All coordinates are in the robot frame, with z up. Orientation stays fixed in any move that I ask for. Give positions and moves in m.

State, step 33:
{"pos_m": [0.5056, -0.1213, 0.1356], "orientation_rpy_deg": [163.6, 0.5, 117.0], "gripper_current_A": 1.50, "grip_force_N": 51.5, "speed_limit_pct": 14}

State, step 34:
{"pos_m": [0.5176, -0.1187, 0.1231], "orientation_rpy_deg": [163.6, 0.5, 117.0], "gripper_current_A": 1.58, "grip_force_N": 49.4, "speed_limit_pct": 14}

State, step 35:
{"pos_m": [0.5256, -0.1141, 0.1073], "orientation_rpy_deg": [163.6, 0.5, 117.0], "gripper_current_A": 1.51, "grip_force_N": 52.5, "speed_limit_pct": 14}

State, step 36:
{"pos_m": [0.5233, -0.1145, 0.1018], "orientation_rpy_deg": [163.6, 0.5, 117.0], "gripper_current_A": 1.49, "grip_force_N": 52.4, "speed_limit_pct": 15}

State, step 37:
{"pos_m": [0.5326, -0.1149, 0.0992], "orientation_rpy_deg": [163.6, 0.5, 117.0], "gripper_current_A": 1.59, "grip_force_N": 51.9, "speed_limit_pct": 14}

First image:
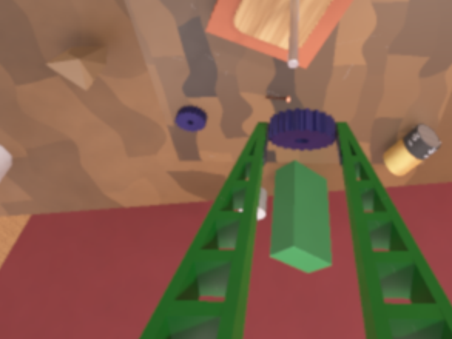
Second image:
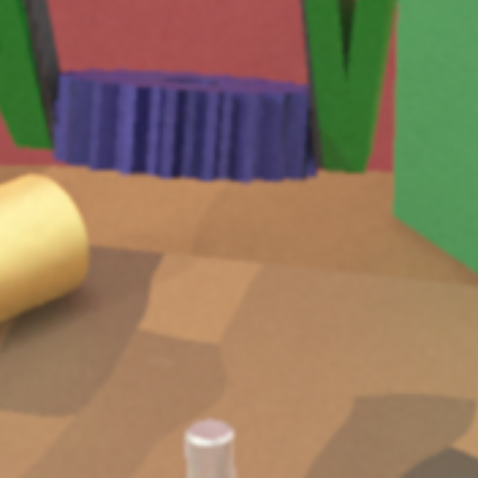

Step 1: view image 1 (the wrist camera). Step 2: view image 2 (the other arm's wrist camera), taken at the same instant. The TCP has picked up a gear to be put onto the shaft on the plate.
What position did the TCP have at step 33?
[0.5056, -0.1213, 0.1356]
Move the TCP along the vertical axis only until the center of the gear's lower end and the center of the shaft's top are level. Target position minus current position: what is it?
[0.0000, 0.0000, -0.0275]
